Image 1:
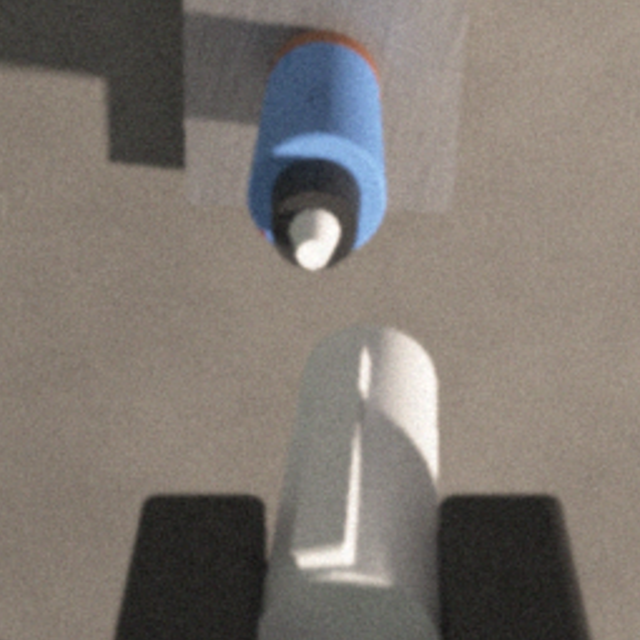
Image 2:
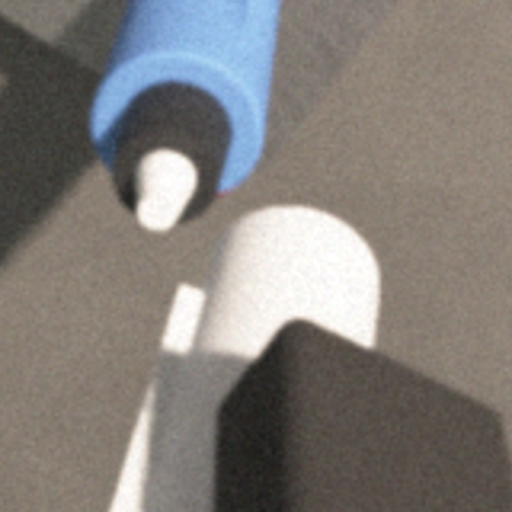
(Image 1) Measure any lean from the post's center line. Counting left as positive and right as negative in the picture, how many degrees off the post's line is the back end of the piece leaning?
3°
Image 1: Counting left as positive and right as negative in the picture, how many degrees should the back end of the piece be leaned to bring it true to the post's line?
-3°
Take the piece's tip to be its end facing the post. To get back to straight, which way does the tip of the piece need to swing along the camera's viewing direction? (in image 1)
Toward the camera
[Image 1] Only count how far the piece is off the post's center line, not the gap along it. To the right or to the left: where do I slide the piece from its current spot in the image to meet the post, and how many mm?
To the left, 8.3 mm
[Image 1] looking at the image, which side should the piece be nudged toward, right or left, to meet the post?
left
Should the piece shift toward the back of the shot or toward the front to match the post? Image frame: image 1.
Toward the front
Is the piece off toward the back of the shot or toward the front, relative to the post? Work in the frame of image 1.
Toward the back
